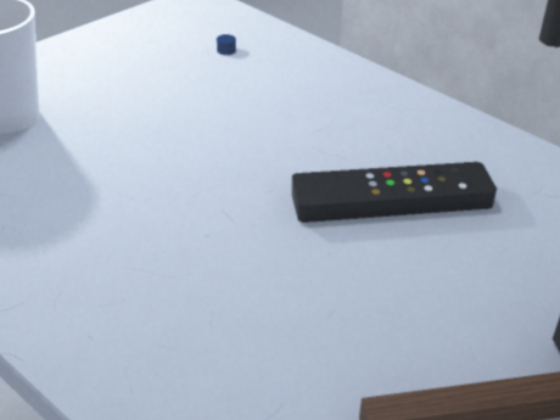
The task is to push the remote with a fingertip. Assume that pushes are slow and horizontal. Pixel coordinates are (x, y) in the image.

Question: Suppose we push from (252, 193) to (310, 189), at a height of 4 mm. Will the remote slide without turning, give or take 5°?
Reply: Yes.
